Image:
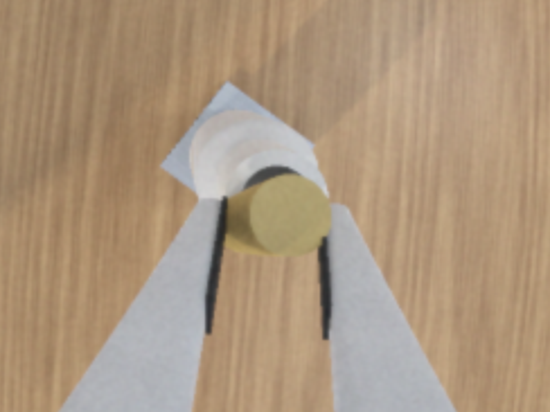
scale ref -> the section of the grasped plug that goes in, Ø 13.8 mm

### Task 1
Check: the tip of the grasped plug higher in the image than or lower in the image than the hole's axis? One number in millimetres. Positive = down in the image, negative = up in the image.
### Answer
4.7
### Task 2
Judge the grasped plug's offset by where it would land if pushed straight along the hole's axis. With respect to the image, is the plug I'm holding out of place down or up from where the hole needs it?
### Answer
down
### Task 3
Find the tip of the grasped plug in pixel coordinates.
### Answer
[244, 223]
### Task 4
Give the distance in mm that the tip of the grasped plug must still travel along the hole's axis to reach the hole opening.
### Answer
Hard to tell when looking along the axis: about 0 to 10 mm. A look from the side would settle it.
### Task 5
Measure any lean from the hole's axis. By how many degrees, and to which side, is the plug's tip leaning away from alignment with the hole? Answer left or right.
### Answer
11 degrees, left
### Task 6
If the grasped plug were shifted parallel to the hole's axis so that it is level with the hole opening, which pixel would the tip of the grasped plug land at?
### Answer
[243, 221]
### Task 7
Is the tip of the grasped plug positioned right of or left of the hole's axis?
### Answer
Left
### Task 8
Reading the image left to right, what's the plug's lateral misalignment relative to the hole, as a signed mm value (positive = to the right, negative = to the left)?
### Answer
-6.7 mm
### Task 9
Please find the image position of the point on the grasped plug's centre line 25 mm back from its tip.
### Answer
[286, 216]
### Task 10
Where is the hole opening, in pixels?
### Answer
[276, 199]
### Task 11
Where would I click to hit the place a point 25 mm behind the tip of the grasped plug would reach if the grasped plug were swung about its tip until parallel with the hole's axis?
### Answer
[258, 248]
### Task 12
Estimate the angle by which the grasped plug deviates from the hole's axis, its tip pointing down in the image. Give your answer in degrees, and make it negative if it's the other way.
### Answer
13
